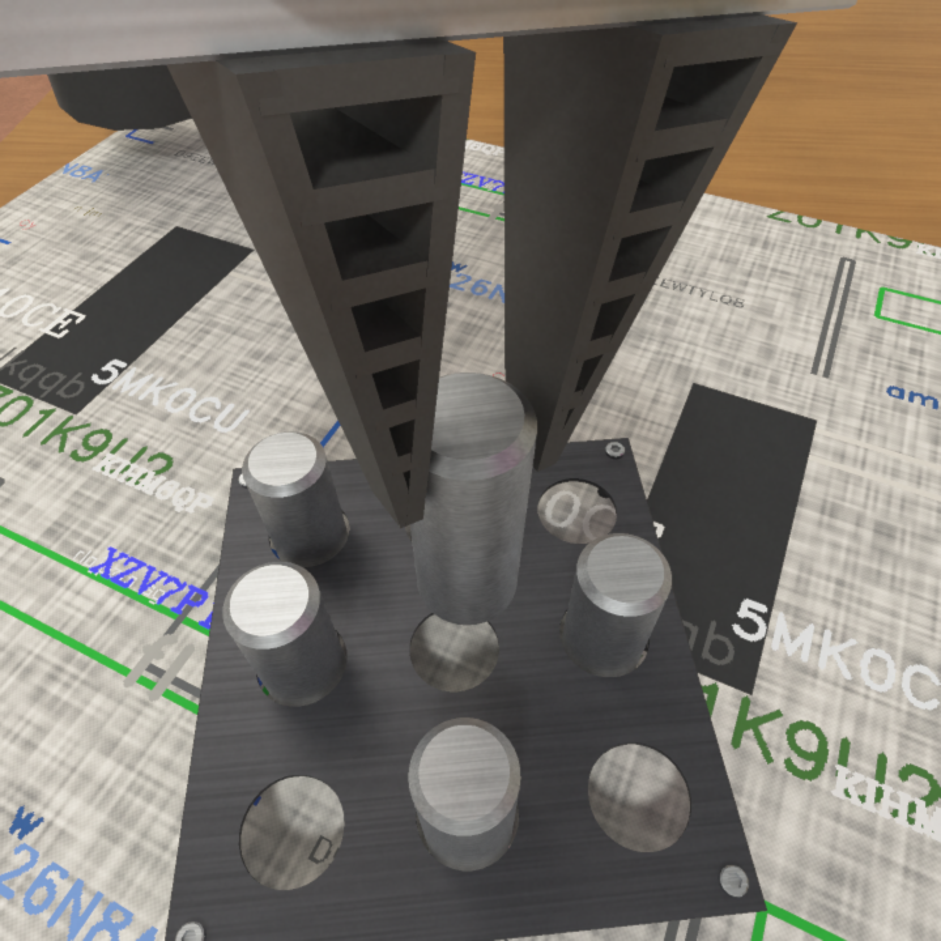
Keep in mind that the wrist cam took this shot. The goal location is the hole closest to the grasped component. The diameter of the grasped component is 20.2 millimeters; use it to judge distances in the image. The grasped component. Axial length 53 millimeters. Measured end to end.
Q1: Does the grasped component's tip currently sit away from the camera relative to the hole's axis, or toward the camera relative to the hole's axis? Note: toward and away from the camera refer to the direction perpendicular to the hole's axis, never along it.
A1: toward
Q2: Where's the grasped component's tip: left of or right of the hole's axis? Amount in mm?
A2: 3.7 mm right
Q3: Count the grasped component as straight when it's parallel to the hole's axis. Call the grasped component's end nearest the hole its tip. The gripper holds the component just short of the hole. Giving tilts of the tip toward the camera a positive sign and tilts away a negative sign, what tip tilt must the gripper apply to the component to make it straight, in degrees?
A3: +2°
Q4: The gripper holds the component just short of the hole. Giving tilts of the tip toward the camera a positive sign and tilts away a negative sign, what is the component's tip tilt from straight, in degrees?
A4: -2°
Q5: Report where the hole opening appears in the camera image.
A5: (454, 647)
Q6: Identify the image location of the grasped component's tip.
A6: (467, 582)
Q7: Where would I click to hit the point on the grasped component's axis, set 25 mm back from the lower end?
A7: (467, 518)
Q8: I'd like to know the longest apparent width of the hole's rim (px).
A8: 90
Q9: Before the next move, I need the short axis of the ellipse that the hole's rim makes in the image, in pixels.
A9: 84
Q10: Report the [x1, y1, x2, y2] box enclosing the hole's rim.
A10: [409, 606, 499, 691]
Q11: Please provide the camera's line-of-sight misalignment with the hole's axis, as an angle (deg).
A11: 23
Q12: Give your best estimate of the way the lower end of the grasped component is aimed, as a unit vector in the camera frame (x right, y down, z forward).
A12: [-0.01, 0.58, 0.82]
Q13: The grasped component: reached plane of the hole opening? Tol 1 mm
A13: no
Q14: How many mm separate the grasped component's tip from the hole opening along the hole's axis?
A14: 36.4 mm
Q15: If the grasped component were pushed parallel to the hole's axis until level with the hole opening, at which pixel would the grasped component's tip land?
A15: (469, 654)
